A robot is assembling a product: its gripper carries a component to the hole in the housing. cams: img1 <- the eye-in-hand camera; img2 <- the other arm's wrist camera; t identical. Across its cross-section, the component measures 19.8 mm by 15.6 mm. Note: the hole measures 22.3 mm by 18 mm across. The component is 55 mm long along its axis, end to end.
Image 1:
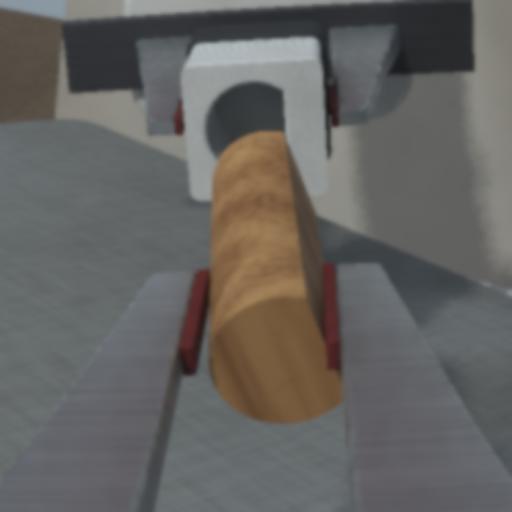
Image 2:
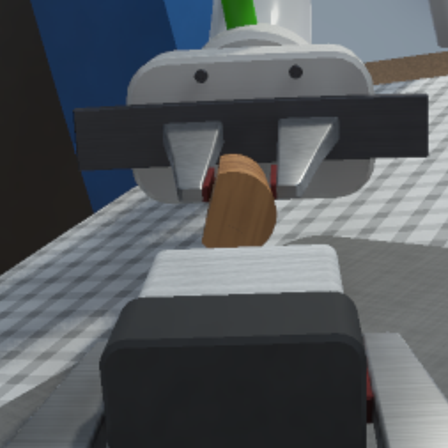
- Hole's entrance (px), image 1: [255, 131]
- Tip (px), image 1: [269, 184]
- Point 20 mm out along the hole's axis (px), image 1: [251, 157]
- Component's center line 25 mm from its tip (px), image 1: [275, 253]
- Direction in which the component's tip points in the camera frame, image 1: [-0.02, -0.42, 0.91]
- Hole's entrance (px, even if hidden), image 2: [248, 333]
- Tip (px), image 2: [233, 214]
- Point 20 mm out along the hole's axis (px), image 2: [252, 294]
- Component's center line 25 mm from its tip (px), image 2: [233, 201]
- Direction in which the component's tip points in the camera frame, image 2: [0.00, 0.18, -0.98]
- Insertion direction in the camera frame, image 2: [-0.05, 0.30, -0.95]
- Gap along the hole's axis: 58 mm
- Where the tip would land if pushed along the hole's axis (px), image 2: [217, 301]
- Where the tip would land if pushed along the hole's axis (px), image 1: [276, 103]
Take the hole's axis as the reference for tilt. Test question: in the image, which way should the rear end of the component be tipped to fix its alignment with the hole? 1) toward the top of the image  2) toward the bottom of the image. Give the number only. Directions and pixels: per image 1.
1
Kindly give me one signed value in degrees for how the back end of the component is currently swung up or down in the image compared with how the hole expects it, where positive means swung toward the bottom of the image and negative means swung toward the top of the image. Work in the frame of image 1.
+7°
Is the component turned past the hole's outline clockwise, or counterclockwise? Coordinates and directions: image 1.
counterclockwise
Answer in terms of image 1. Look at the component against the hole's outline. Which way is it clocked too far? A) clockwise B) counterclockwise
B
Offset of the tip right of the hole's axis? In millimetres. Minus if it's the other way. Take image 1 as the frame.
5
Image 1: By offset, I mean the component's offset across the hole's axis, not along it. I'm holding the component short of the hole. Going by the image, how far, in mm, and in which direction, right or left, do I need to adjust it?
5 mm, left
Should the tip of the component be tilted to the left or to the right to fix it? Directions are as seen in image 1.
The tip should be tilted to the right.
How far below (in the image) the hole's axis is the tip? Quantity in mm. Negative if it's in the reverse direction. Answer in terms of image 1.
-6
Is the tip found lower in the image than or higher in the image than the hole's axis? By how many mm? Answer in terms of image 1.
Higher, 6 mm
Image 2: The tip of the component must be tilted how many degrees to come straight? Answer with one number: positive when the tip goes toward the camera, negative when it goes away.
-8°
